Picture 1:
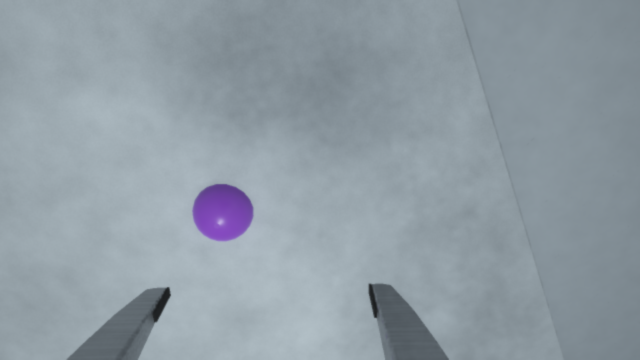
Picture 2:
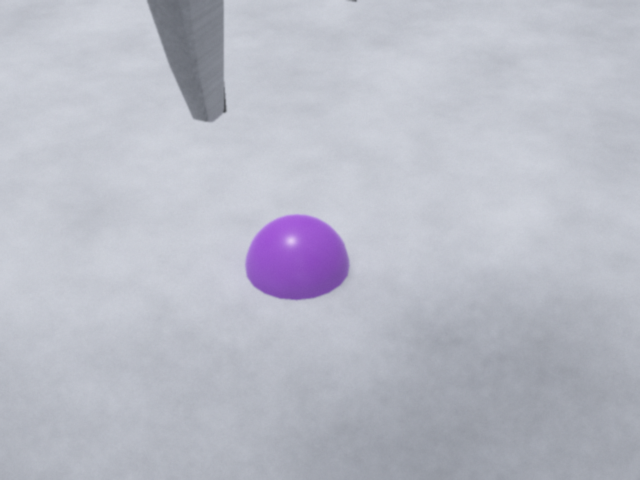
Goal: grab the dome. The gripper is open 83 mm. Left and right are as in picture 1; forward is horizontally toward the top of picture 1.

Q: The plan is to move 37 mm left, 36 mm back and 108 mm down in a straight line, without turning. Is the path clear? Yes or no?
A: Yes
